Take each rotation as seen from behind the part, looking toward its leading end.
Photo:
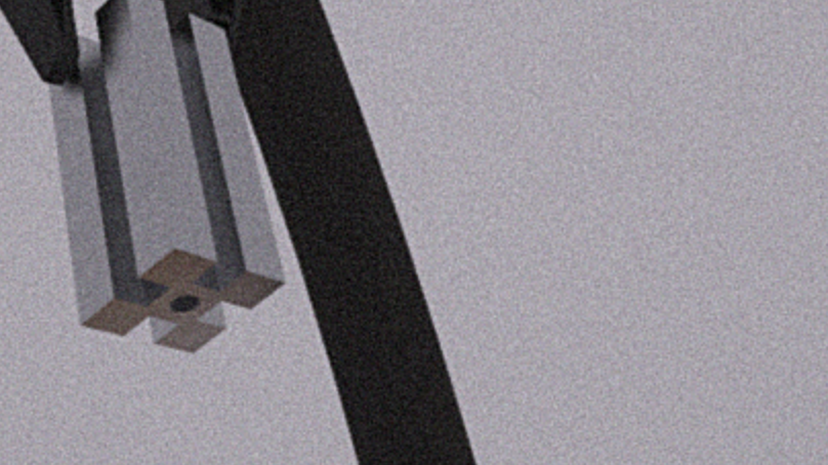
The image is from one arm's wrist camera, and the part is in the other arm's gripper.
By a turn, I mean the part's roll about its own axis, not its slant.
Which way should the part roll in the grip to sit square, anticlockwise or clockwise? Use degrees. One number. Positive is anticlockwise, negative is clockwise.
-13
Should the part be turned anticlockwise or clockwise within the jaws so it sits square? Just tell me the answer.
clockwise
